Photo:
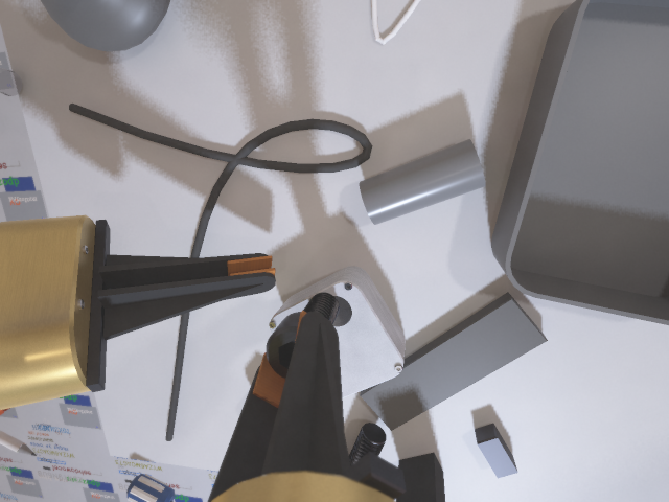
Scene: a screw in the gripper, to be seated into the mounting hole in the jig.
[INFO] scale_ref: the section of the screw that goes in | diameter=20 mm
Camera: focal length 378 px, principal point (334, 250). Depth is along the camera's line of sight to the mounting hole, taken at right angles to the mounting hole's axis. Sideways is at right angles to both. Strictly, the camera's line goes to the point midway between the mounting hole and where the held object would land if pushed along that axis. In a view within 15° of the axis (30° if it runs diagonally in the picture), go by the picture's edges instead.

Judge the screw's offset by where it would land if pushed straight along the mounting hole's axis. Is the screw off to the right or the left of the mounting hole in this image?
The left

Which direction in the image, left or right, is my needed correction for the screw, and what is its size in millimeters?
Right, 8 mm
